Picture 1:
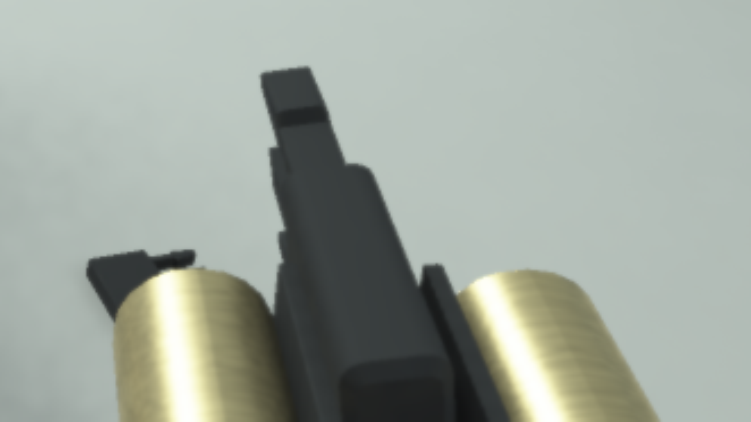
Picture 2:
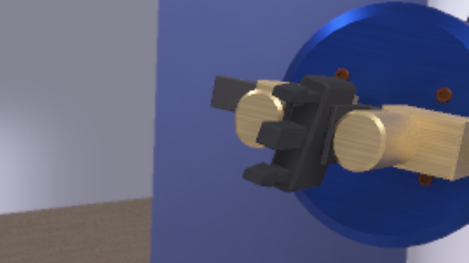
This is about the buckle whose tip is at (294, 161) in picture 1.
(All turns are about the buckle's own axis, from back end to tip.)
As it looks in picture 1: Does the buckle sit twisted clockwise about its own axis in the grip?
No

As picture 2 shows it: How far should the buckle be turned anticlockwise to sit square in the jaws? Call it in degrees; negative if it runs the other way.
10

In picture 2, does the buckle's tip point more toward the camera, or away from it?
Toward

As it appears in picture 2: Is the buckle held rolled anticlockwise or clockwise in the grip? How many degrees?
Clockwise, 10°
